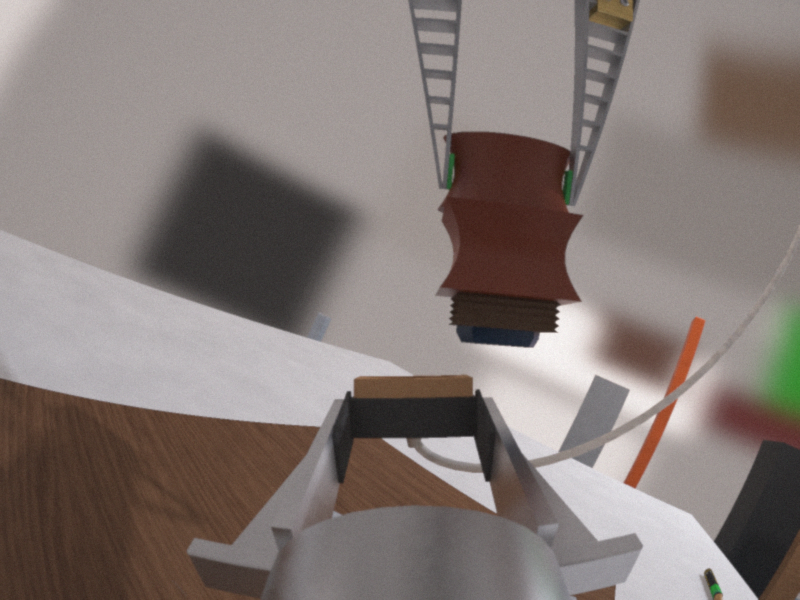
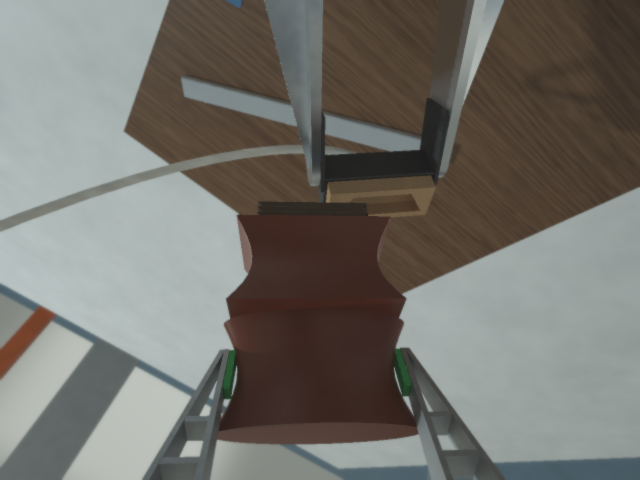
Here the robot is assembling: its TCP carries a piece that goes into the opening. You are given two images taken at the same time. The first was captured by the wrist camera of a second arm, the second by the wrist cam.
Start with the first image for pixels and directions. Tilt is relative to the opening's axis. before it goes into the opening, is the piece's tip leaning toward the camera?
no
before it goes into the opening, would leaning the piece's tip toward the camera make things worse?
no
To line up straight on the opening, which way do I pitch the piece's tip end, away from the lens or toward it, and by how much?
Toward the lens, 2°
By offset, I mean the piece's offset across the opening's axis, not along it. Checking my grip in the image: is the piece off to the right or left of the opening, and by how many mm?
Right, 35.3 mm
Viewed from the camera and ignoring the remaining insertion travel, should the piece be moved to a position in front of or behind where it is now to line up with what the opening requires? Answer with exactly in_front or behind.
behind
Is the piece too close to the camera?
Yes.
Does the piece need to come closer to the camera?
No.
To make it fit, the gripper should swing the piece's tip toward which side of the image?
Right
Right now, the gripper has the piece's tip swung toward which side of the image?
Left
